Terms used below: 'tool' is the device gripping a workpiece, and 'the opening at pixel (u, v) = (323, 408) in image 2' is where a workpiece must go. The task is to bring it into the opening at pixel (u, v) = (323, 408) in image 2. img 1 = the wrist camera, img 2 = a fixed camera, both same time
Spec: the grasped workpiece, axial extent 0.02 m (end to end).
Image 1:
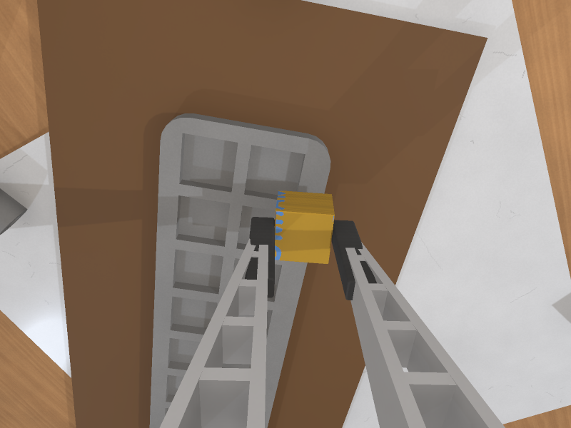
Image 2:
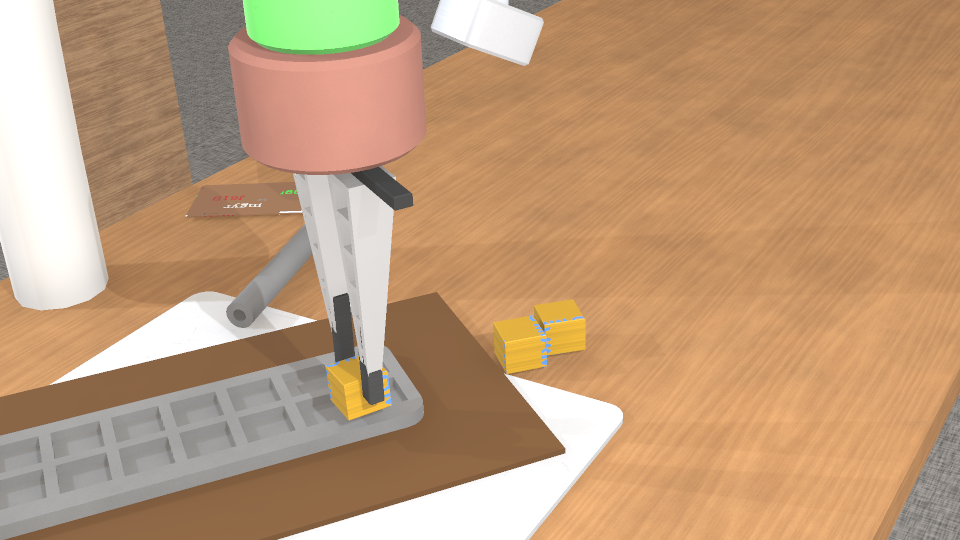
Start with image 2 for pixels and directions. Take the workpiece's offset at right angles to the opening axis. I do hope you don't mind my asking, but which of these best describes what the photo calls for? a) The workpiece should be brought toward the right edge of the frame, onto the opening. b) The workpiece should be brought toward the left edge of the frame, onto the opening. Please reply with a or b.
b
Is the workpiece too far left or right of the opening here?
right
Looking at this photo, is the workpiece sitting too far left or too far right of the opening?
It's sitting too far right.
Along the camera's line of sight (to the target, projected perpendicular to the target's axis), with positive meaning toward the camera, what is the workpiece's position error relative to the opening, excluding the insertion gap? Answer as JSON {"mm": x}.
{"mm": 12}
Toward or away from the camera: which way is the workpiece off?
Toward the camera
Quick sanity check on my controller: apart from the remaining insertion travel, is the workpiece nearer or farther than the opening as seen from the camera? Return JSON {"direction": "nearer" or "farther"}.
{"direction": "nearer"}
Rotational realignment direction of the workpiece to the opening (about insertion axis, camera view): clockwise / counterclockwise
clockwise
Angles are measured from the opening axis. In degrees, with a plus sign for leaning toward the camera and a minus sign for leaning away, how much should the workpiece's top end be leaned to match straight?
+2°
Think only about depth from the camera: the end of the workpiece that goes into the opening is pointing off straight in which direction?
Toward the camera
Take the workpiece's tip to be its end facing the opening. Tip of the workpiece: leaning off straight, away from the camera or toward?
Toward
